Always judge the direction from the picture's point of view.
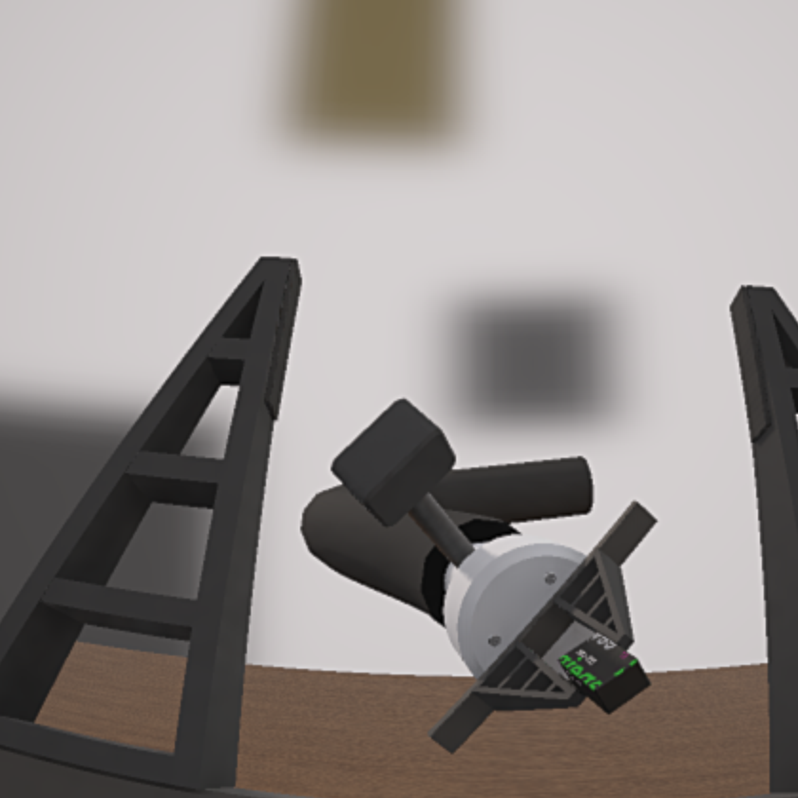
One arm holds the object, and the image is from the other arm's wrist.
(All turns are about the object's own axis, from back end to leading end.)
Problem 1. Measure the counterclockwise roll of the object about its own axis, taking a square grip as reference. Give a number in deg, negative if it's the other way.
-17
